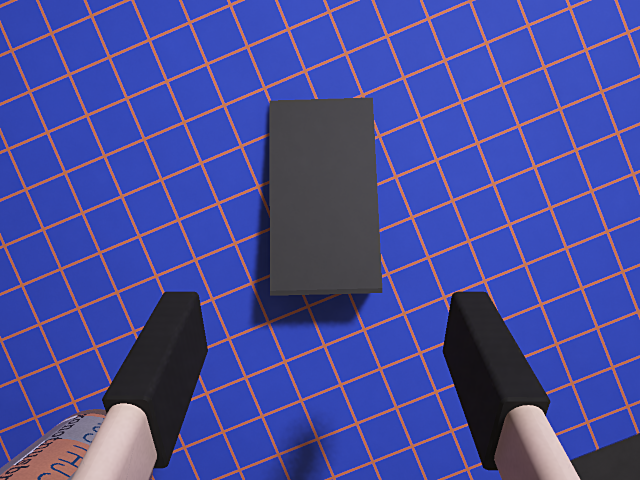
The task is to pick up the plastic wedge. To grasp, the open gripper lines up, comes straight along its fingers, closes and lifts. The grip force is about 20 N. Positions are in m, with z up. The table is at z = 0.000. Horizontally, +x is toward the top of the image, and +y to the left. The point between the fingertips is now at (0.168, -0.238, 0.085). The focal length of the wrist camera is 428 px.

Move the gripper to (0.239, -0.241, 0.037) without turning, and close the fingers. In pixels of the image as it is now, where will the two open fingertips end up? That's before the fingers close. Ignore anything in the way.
(245, 102) and (420, 101)

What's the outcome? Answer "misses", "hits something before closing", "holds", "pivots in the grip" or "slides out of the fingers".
misses

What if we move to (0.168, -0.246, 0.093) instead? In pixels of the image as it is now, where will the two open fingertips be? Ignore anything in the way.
(224, 331) and (487, 332)

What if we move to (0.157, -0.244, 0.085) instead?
(227, 360) and (469, 361)
